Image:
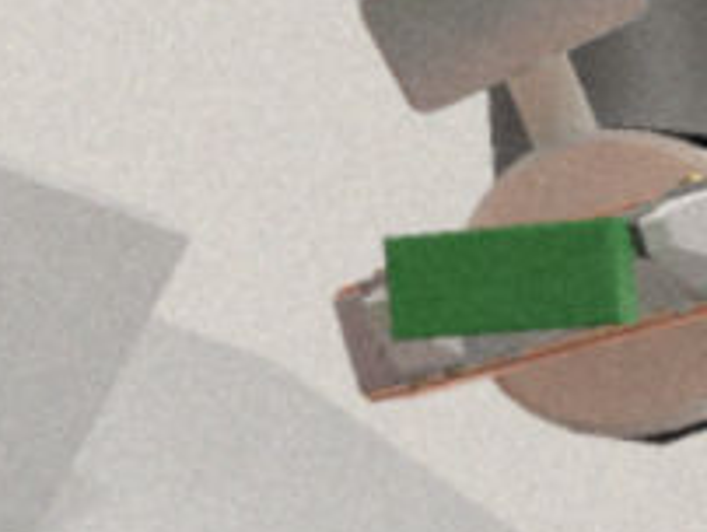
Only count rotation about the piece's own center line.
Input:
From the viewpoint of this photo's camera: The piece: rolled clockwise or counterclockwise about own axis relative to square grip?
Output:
clockwise
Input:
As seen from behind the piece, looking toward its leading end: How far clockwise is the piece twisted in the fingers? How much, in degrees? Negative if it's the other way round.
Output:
-12
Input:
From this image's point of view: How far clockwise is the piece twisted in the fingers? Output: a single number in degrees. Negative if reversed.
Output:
12
